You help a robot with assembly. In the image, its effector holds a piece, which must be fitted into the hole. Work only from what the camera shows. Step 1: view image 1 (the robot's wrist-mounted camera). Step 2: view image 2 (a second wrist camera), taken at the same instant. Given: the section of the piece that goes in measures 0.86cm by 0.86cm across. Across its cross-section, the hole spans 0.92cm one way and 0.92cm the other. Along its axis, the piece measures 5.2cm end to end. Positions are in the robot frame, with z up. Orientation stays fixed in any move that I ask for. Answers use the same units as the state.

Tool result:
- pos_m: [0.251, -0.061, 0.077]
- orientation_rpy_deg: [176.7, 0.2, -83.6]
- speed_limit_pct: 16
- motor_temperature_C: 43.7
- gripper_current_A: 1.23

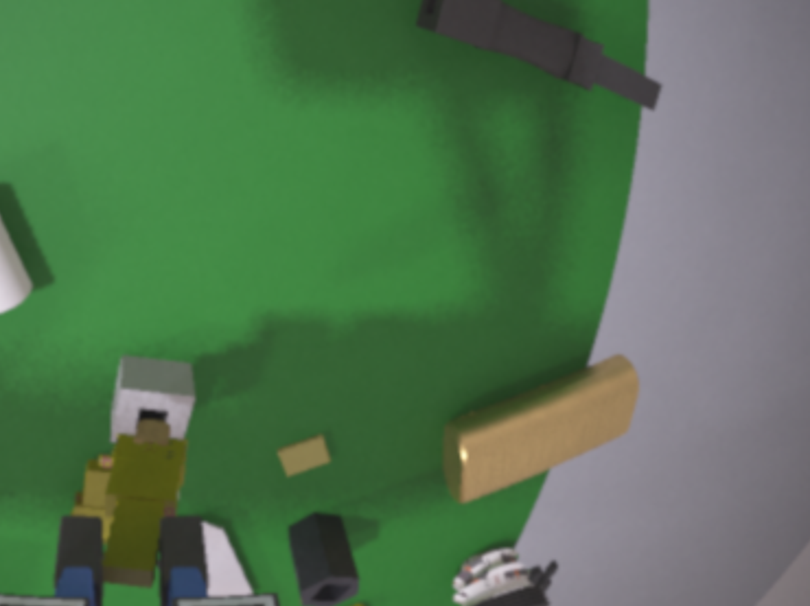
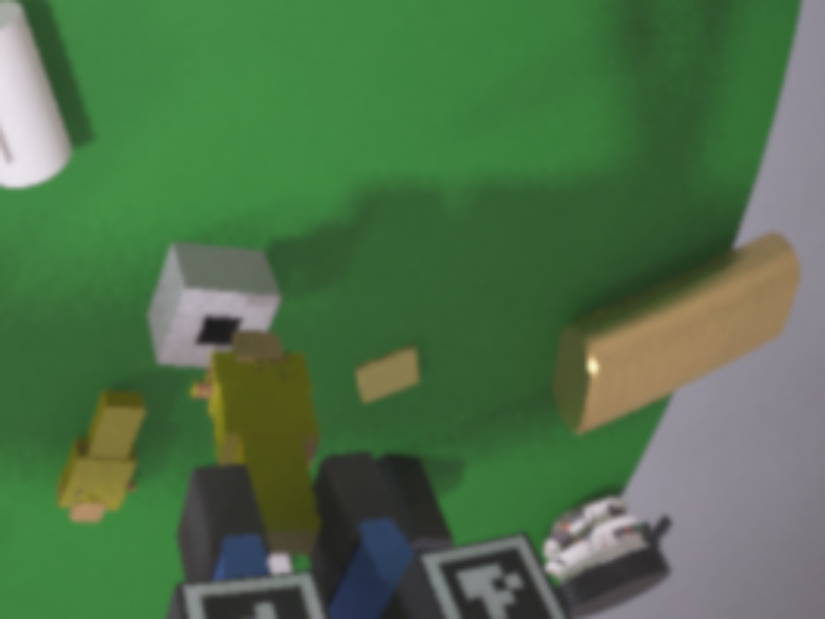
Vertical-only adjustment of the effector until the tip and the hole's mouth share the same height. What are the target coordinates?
[0.251, -0.061, 0.058]
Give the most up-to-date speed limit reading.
16%
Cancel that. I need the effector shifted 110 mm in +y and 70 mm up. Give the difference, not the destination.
[0.000, 0.110, 0.070]
